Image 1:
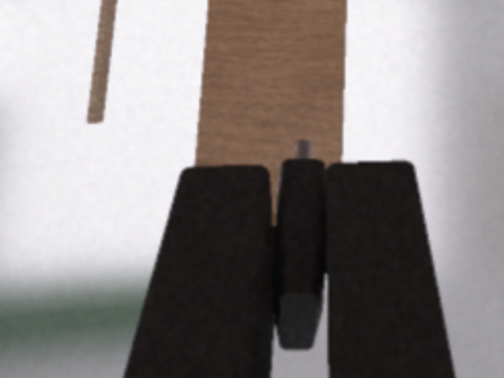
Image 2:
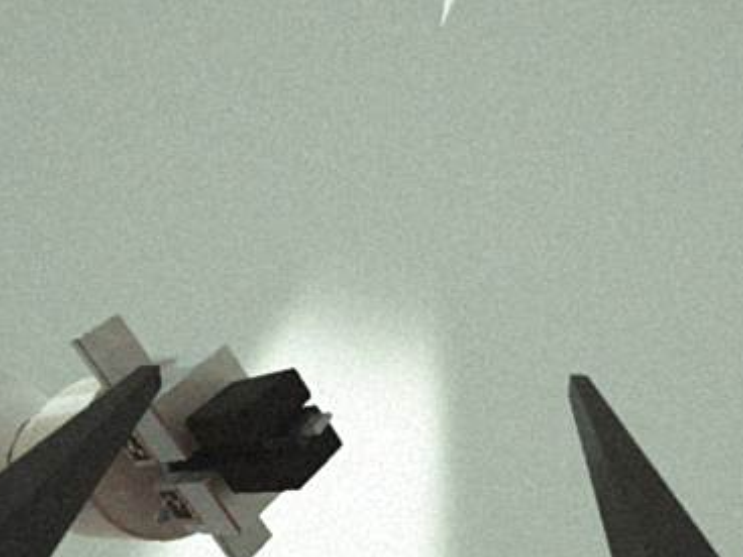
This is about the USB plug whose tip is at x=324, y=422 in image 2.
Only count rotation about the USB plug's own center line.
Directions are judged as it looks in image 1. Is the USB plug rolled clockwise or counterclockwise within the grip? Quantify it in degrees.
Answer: clockwise, 4.3°
